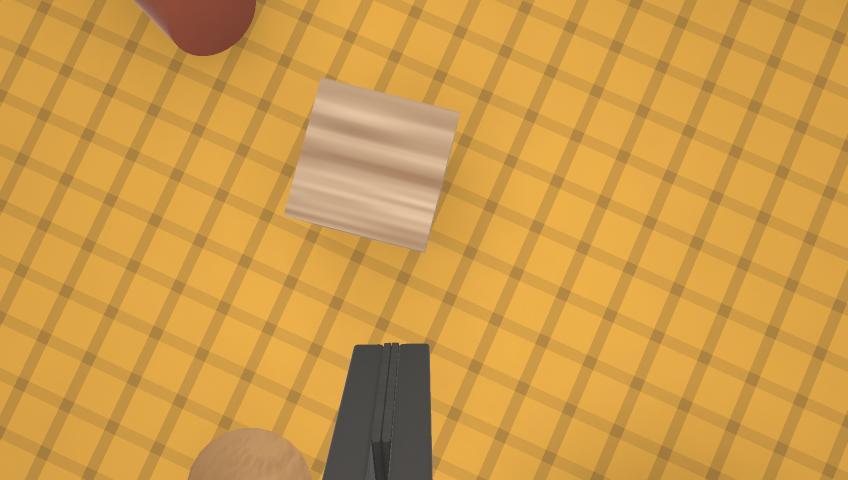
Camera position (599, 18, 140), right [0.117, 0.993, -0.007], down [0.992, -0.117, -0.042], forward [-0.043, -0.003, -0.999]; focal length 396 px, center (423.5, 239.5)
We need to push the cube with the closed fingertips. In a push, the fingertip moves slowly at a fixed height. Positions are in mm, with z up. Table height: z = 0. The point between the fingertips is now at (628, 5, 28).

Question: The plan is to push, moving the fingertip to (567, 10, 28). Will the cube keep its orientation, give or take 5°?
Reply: No.
